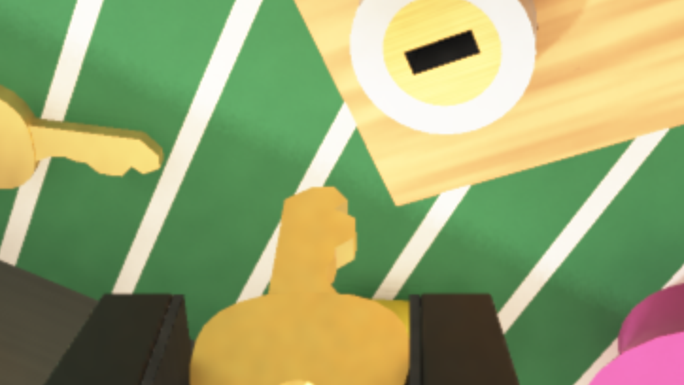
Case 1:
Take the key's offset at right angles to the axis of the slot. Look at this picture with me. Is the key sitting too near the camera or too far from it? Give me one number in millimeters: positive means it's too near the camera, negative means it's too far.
-12.0 mm
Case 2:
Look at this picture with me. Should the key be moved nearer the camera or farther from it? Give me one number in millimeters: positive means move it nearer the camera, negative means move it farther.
+12.0 mm
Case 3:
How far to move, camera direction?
12.0 mm toward the camera.
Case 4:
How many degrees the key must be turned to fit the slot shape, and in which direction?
22.4° counterclockwise
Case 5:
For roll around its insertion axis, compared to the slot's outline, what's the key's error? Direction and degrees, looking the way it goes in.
Clockwise 22.4°
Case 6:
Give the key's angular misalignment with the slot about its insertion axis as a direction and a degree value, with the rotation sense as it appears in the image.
clockwise 22.4 deg
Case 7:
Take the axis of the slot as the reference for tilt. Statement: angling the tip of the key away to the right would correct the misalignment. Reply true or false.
true
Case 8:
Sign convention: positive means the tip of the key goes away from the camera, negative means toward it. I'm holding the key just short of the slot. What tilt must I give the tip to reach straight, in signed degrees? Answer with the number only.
-6.6
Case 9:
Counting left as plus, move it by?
-9.3 mm
